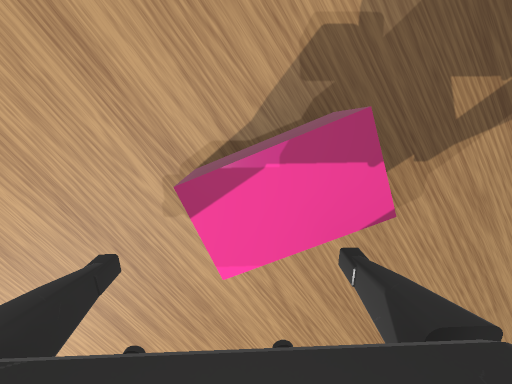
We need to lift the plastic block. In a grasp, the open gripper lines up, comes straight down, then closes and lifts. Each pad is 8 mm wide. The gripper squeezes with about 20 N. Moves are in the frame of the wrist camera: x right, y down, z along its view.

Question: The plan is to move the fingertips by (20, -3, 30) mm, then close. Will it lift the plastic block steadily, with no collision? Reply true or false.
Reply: false

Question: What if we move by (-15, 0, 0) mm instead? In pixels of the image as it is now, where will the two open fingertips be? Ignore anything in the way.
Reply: (89, 263) and (308, 256)

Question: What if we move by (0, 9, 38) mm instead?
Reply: (155, 257) and (317, 253)
